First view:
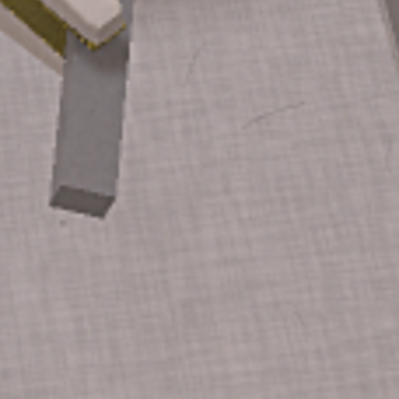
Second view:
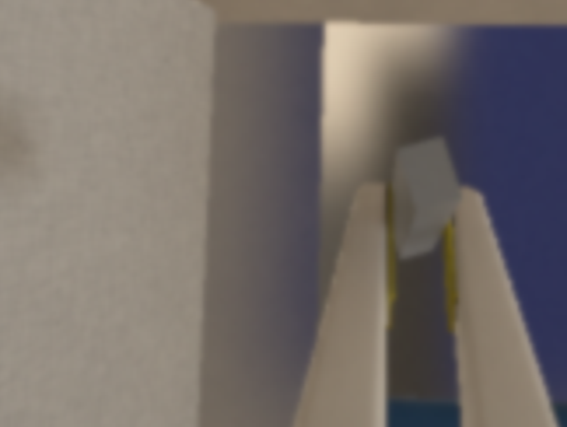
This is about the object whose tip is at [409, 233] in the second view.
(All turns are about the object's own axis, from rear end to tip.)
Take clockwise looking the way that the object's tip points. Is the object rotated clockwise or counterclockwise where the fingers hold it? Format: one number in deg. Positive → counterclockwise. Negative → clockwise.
18

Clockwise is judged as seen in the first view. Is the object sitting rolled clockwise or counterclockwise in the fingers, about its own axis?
Clockwise

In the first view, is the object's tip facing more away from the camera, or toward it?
Toward

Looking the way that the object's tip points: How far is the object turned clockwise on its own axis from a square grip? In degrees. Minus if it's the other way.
-18
